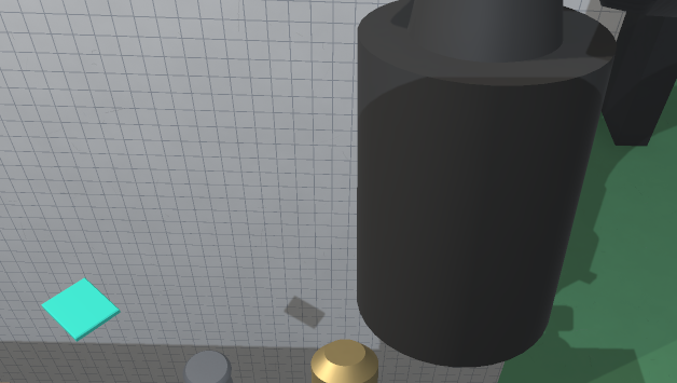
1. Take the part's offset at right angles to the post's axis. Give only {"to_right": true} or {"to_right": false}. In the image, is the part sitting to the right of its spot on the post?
{"to_right": true}

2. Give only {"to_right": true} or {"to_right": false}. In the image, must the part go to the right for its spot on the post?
{"to_right": false}

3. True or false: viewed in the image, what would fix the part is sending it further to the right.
False

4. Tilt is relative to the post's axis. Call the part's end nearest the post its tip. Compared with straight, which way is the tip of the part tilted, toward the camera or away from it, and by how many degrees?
Away from the camera, 6.0°

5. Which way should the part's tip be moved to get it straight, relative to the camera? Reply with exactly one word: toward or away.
toward

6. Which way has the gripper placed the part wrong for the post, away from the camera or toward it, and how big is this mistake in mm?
Away from the camera, 6.1 mm.
